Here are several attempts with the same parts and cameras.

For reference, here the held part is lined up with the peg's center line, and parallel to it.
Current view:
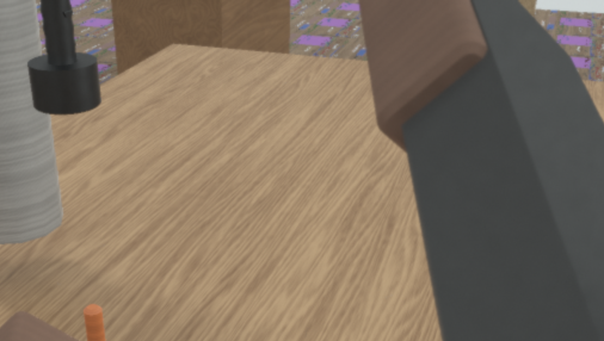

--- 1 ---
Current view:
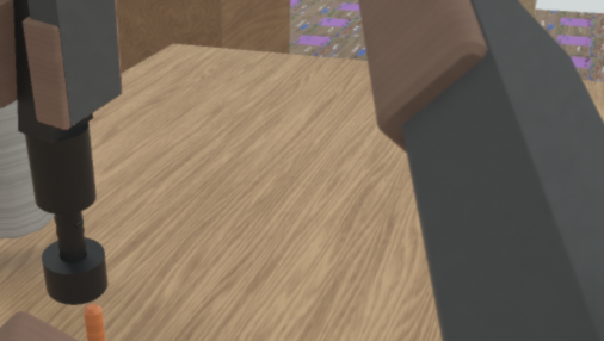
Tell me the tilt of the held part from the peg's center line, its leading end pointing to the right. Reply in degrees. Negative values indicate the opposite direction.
0

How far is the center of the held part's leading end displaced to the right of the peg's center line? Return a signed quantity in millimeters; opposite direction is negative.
-3.2
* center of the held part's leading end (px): (77, 286)
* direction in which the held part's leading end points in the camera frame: [-0.03, 0.77, 0.63]

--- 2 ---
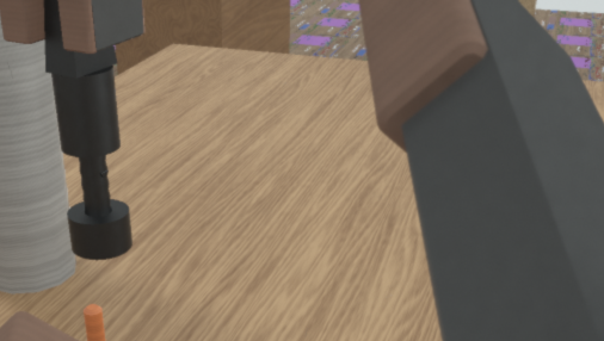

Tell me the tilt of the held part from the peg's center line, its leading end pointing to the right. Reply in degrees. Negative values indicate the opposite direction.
0

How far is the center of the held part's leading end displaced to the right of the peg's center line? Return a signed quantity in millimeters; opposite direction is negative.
4.5
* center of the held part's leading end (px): (102, 246)
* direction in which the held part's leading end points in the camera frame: [0.01, 0.87, 0.50]

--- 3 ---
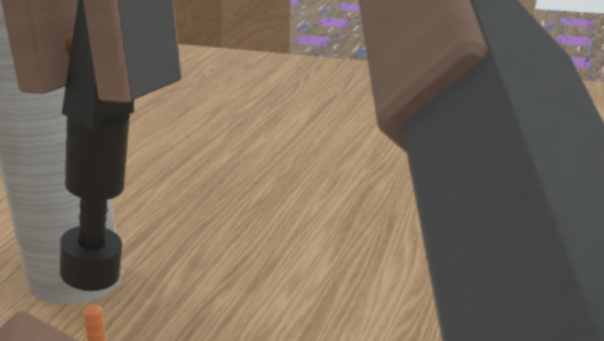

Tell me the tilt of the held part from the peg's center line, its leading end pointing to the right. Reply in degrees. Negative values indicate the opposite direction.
-8

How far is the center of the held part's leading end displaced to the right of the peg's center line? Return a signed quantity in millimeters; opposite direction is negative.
0.4
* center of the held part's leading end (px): (89, 273)
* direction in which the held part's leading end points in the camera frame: [-0.16, 0.79, 0.60]

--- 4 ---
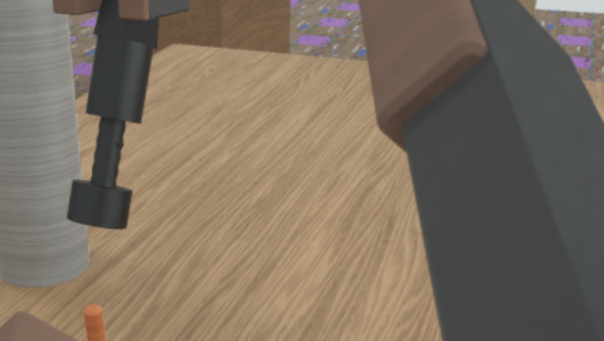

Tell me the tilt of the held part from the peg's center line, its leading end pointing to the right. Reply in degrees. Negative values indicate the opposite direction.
-15

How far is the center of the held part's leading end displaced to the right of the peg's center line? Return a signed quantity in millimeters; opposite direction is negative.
3.7
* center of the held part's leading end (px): (96, 223)
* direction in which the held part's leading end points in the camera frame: [-0.19, 0.97, 0.16]

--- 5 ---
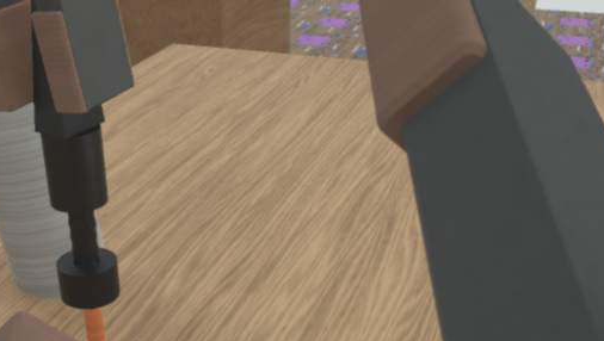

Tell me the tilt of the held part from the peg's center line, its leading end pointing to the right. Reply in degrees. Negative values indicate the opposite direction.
0

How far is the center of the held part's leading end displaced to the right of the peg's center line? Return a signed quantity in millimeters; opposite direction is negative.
0.0
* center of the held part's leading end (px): (90, 294)
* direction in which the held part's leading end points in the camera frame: [0.01, 0.86, 0.51]

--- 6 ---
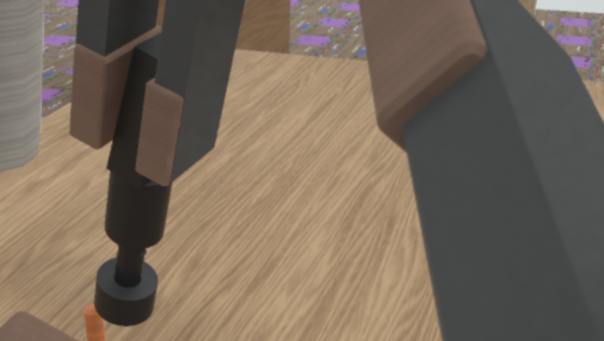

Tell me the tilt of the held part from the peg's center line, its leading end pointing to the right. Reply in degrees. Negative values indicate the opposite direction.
-9

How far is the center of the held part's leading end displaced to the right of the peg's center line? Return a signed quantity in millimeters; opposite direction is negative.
8.5
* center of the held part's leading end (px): (123, 304)
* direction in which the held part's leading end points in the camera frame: [-0.19, 0.69, 0.70]

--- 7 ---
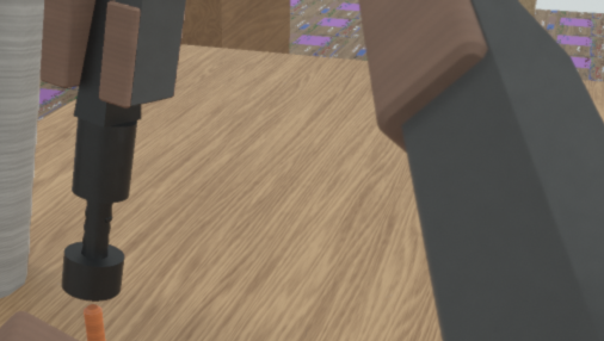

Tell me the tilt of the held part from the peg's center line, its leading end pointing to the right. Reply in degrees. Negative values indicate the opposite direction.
-11

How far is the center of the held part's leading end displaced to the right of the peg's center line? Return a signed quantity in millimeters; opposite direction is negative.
0.3
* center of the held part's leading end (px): (91, 287)
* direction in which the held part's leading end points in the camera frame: [-0.17, 0.89, 0.43]
